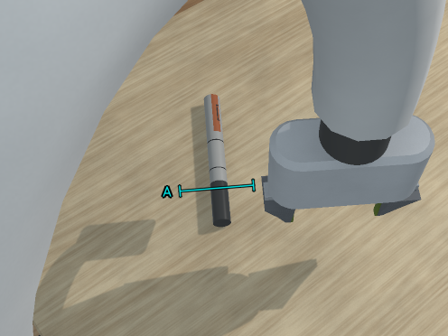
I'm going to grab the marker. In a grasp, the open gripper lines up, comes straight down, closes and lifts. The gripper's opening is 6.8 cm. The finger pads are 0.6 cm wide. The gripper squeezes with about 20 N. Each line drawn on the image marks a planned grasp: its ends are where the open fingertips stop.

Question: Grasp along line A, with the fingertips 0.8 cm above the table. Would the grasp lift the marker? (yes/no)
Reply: yes
